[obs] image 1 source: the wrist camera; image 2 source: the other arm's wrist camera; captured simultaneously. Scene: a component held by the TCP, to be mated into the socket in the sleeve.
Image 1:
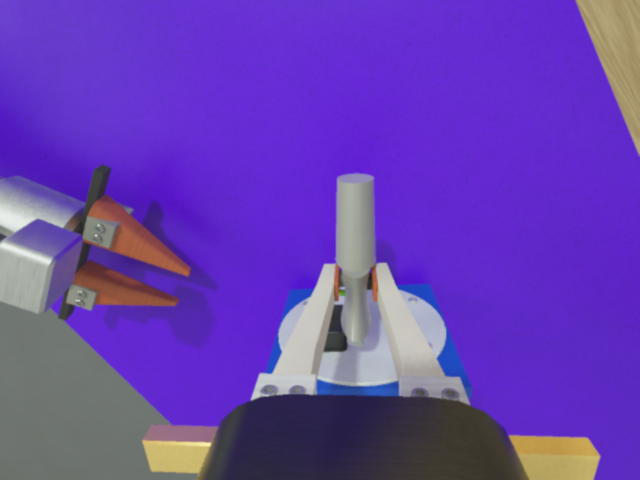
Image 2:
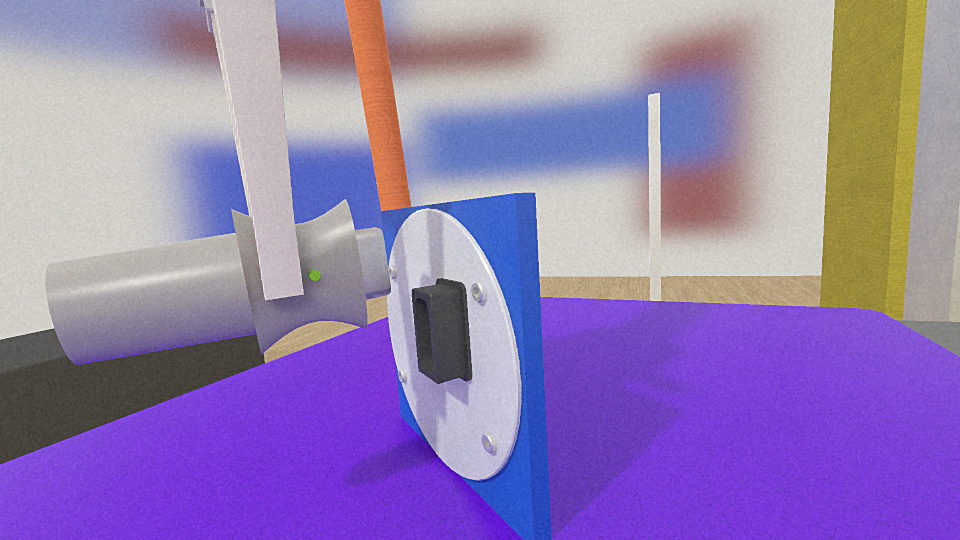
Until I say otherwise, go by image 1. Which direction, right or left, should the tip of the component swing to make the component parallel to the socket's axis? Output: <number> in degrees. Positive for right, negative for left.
+3.1

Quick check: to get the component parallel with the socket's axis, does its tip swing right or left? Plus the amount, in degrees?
3.1° right

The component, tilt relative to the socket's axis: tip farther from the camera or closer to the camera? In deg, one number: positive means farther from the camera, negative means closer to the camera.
-2.7

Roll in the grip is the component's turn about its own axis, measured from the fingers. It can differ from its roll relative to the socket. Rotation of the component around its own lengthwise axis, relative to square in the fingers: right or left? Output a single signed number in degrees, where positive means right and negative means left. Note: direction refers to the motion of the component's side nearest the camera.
0.0

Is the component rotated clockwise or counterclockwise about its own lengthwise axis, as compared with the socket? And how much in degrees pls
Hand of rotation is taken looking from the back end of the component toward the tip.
0.2° clockwise

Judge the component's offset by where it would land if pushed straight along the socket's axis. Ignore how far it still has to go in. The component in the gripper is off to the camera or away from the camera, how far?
To the camera, 26 mm.

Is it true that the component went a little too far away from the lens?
No
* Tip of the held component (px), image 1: (356, 333)
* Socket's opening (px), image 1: (330, 317)
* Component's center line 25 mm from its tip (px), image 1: (355, 291)
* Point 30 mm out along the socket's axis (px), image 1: (325, 273)
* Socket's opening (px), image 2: (423, 335)
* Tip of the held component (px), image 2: (383, 261)
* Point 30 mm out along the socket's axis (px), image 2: (332, 356)
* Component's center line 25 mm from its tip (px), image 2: (308, 273)
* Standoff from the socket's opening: 6 mm
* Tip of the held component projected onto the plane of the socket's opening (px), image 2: (399, 259)
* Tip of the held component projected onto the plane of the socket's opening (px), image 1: (356, 342)

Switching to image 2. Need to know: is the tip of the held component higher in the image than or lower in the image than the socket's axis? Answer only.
Higher

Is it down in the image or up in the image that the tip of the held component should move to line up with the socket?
Down
